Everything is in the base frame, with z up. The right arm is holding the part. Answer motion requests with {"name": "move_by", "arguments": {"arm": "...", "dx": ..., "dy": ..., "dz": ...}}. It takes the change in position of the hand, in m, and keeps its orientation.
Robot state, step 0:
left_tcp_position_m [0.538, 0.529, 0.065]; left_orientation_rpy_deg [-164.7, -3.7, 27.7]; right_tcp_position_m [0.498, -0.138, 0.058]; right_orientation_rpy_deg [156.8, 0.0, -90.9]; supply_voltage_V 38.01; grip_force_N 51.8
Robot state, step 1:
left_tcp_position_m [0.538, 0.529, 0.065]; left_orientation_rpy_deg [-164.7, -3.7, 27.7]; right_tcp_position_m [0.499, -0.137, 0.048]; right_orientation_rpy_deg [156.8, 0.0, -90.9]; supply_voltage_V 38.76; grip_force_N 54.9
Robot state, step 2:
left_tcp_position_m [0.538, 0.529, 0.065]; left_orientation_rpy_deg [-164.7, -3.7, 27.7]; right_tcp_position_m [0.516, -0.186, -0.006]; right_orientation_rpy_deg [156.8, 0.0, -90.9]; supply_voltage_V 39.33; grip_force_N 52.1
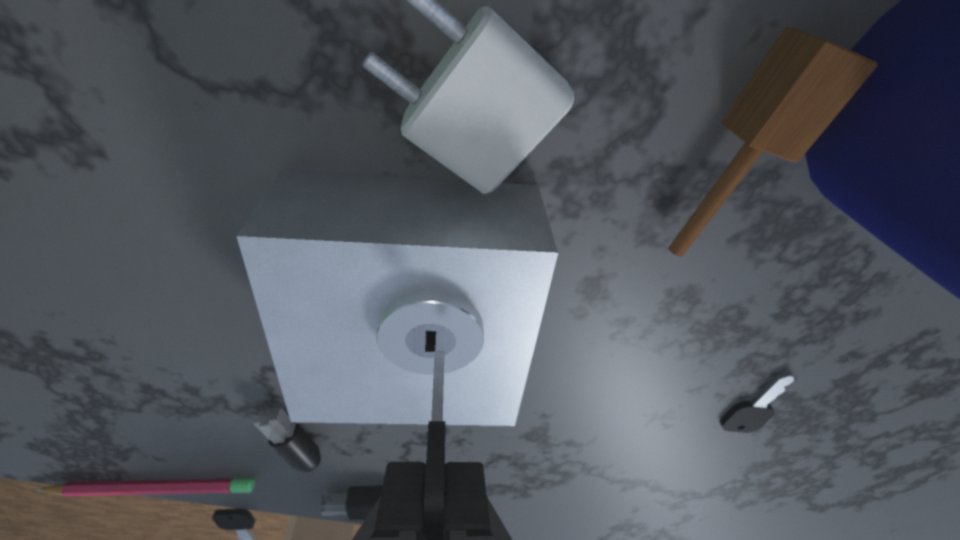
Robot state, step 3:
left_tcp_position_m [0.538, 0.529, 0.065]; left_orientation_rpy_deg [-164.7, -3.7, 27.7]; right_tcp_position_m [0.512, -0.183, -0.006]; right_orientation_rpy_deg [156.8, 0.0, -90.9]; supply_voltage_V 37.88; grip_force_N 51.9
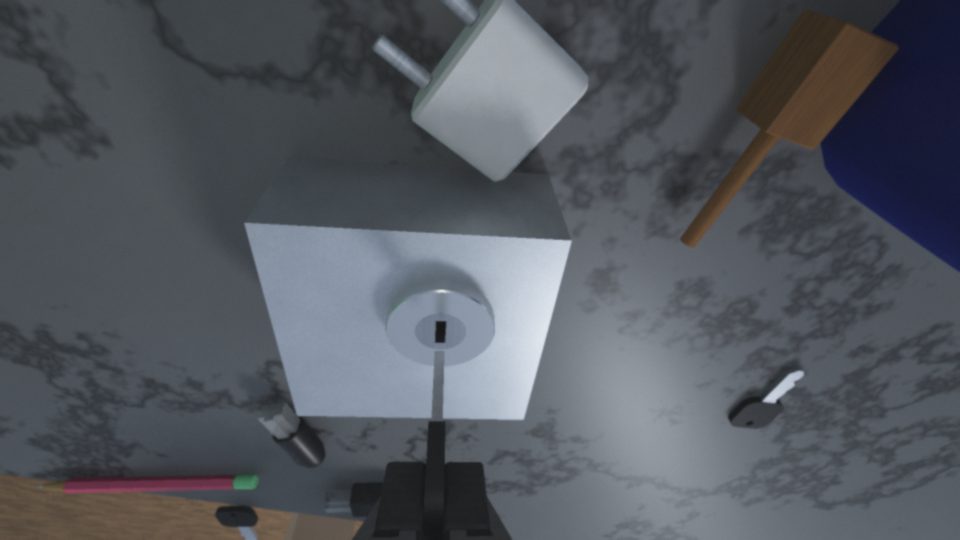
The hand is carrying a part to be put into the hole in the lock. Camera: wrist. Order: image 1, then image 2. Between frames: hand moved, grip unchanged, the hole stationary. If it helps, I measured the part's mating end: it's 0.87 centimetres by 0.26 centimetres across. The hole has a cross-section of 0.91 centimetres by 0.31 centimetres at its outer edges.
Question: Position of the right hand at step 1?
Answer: [0.499, -0.137, 0.048]
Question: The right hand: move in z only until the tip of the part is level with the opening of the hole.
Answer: {"name": "move_by", "arguments": {"arm": "right", "dx": 0.000, "dy": 0.000, "dz": -0.008}}
